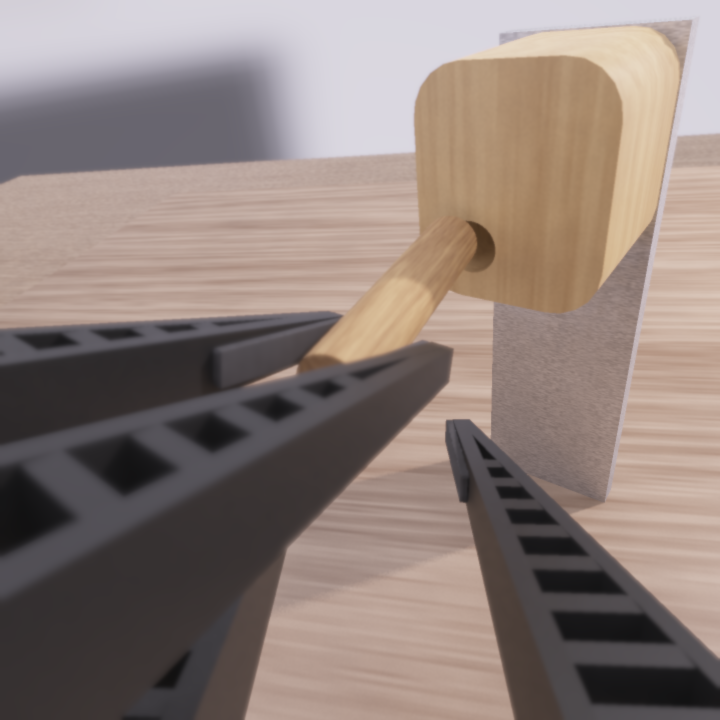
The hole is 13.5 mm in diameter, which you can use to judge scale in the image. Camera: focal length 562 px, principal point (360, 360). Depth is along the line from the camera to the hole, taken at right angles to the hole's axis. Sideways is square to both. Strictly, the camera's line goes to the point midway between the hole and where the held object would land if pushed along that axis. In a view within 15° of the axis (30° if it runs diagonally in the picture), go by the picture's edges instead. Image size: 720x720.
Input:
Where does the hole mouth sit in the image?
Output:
(470, 247)
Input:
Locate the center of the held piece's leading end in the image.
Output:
(450, 241)
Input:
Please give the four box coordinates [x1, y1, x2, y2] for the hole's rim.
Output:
[446, 220, 495, 272]
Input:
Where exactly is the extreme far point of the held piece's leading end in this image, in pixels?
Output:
(432, 256)
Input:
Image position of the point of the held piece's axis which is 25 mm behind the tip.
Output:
(414, 285)
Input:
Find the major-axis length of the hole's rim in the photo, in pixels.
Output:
54
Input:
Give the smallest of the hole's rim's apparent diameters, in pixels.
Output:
46
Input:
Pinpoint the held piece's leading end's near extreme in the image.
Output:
(470, 225)
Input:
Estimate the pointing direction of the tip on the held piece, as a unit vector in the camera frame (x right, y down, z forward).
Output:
[0.42, -0.53, 0.74]
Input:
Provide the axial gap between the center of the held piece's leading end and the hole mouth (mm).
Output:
3.5
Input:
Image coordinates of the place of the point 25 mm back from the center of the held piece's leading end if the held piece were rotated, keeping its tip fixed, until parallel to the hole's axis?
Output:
(394, 283)
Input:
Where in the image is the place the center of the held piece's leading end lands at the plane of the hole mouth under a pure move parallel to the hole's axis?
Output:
(457, 236)
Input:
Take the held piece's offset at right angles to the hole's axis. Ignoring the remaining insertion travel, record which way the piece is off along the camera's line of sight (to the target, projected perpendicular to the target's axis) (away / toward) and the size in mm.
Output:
Away, 1.1 mm
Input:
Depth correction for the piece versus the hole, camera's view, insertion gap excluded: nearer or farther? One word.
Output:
nearer
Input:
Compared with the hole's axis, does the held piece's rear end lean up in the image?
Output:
no
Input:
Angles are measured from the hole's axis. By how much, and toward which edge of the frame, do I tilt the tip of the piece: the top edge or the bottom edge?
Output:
7° toward the bottom edge
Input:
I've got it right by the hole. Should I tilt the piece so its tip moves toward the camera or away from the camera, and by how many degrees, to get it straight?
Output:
Tip toward the camera, 9°
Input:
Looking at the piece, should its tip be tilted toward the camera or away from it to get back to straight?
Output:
toward
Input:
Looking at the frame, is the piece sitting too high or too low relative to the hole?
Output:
Too high
